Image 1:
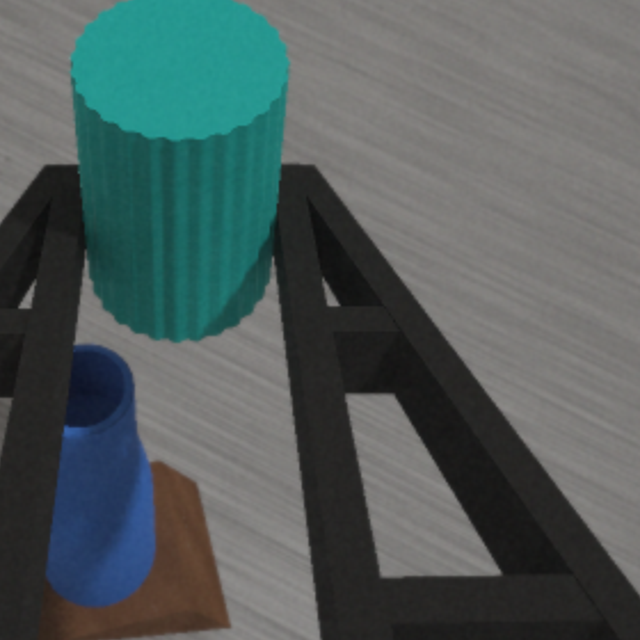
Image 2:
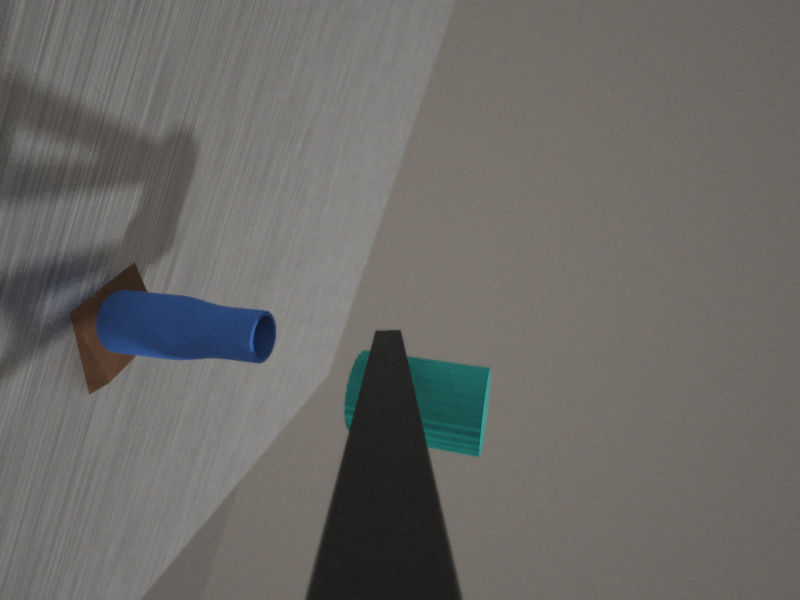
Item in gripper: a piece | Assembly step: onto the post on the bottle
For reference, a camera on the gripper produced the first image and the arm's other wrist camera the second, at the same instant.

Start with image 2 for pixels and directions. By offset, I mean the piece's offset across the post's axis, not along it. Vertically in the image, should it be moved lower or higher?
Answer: Higher

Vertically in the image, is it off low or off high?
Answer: Low

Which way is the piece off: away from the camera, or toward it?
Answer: away

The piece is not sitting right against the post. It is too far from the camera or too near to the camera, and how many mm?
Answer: Too far from the camera, by 6 mm.

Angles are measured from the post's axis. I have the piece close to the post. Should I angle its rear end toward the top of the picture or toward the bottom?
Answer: Top

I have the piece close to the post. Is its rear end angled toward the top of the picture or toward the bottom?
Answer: Bottom

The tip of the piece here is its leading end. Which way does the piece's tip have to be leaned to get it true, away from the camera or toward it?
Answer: Toward
